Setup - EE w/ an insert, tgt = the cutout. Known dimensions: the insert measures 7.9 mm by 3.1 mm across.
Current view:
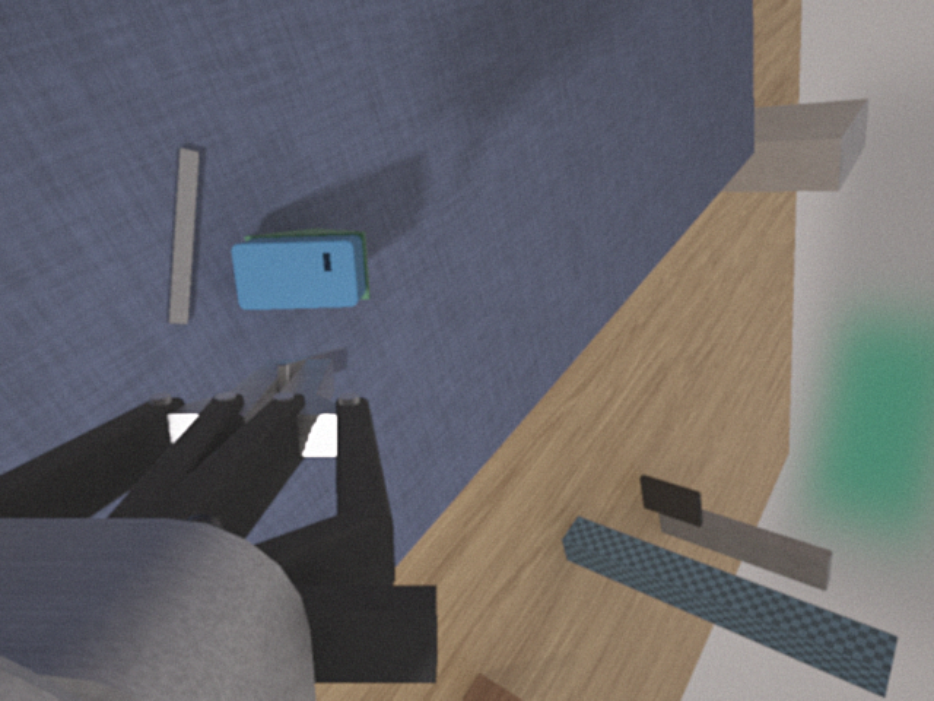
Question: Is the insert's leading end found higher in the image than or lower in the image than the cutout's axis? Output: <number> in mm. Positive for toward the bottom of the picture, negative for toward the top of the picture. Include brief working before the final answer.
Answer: Tip at [343, 357], cutout at [327, 262]
Gap along the axis ≈ 43.6 mm
Pushed straight in, it lands at [362, 329]
Its miss has a component of 67.2 px toward the bottom of the picture
Scale that way ≈ 2.2 px/mm
Offset = 67.2 / 2.2 = 30.5 mm
Final answer: 30.5
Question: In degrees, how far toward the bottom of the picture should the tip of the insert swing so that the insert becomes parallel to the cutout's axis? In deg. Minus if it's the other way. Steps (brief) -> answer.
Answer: Tip at [343, 357]
50 mm back along its center line: [308, 369]
If it were straight, that would be at [312, 405]
The difference has a component of 34.7 px toward the top of the picture
At about 3.08 px/mm, that's 34.7 / 3.08 = 11.3 mm
Its tail end leans asin(11.3 / 50) = 13° that way, so its tip points toward the bottom of the picture
Final answer: -13
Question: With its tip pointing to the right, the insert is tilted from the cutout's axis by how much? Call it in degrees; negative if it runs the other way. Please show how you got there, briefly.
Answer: Tip at [343, 357]
50 mm back along its center line: [308, 369]
If it were straight, that would be at [312, 405]
The difference has a component of 2.5 px to the left
At about 3.26 px/mm, that's 2.5 / 3.26 = 0.8 mm
Its tail end leans asin(0.8 / 50) = 1° that way, so its tip points to the right
Final answer: 1
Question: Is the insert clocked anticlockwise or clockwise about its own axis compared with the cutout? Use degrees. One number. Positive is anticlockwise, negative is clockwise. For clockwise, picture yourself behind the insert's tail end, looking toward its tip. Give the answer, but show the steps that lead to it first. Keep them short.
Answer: Across its tip, its midline runs from [343, 348] to [343, 366]
Matched to the cutout, that would run from [343, 348] to [344, 366]
So it's rolled about 2° clockwise
Final answer: -2
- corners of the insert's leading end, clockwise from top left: [341, 348], [346, 348], [346, 366], [341, 366]
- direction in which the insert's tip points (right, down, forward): [0.02, -0.06, 1.00]
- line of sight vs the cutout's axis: 15 degrees
